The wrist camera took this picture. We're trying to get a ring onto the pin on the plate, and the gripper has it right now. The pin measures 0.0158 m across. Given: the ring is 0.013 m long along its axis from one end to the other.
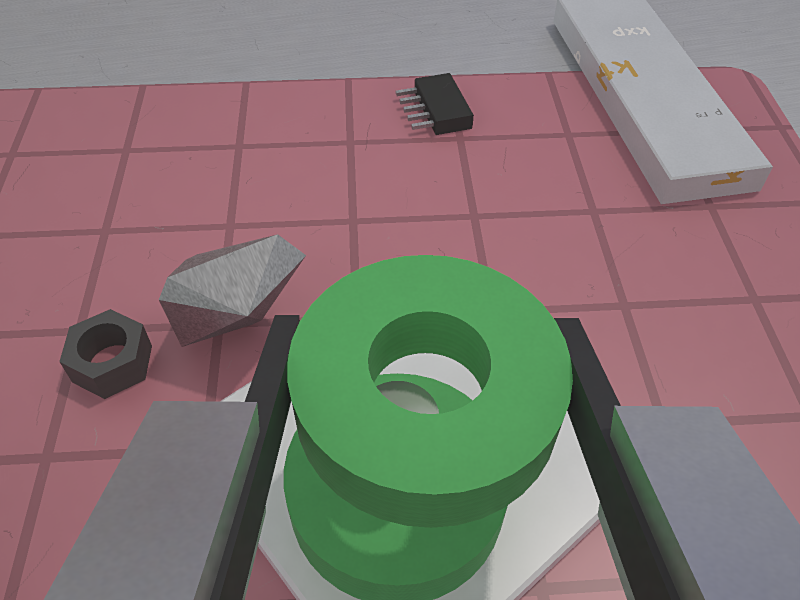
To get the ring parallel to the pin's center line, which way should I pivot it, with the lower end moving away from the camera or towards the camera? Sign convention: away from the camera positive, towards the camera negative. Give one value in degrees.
0
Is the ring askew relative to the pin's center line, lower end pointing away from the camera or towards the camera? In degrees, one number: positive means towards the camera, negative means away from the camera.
0
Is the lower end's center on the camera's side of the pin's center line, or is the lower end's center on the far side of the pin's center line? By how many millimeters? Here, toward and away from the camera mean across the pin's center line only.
Far side, 0.5 mm
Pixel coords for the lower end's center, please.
x=426, y=400
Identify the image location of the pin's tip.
x=398, y=415
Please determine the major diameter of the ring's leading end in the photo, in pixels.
264 px
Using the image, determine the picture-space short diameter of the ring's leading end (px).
228 px
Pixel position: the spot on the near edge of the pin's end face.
x=395, y=453
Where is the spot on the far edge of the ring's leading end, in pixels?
x=429, y=298
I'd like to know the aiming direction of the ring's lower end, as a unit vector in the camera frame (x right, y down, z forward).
[-0.01, 0.64, 0.77]
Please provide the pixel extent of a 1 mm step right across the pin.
5.2
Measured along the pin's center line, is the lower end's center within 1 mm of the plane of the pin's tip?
No
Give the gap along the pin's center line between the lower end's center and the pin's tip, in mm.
5.4 mm
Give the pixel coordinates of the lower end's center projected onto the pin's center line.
x=398, y=401
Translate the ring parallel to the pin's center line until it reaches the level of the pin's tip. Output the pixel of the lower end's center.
x=425, y=415
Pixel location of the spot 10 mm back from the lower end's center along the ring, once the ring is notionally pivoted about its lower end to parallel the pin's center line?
x=428, y=370
